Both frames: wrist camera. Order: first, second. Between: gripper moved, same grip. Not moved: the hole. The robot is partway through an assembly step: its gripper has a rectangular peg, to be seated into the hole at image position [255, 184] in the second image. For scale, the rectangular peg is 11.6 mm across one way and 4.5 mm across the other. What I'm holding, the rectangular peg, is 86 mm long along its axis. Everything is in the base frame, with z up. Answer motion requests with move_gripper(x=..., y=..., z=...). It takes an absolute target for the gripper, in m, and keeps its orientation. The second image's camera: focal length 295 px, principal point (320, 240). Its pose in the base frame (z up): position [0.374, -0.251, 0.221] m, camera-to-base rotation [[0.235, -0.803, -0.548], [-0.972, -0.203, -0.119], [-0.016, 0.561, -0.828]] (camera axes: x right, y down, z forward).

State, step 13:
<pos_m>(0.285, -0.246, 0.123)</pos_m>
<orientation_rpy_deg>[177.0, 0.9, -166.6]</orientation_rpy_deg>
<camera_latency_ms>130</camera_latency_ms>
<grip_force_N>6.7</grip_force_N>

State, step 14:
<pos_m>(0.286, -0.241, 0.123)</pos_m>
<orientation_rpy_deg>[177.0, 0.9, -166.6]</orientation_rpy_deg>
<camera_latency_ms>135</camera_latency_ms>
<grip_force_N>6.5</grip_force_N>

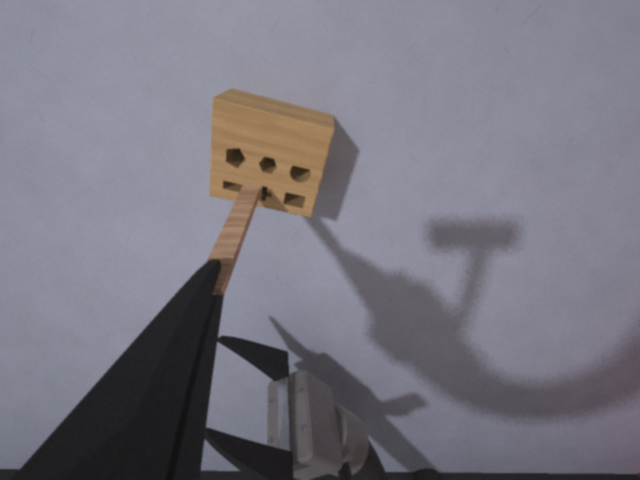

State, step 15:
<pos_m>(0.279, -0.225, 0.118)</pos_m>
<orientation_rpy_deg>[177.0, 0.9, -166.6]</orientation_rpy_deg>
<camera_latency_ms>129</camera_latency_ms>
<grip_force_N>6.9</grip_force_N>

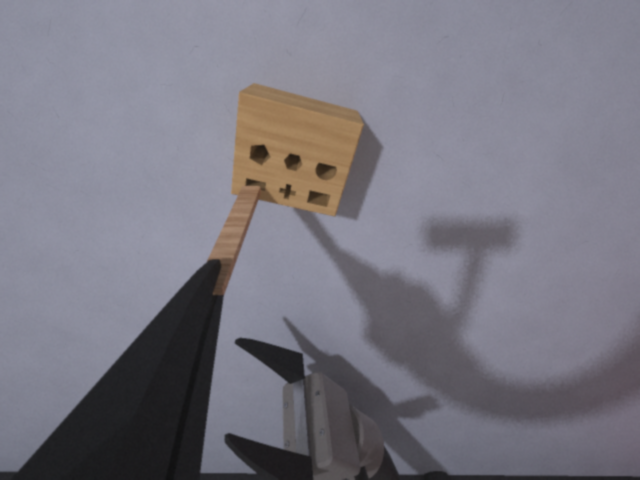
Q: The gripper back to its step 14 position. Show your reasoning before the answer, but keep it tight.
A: Now at (0.279, -0.225, 0.118)
Move by (0.007, -0.016, 0.005)
x: 0.279 + 0.007 = 0.286
y: -0.225 - 0.016 = -0.241
z: 0.118 + 0.005 = 0.123
Answer: move_gripper(x=0.286, y=-0.241, z=0.123)

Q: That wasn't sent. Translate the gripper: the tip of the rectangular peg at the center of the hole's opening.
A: move_gripper(x=0.281, y=-0.226, z=0.114)

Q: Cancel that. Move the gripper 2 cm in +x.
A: move_gripper(x=0.299, y=-0.225, z=0.118)
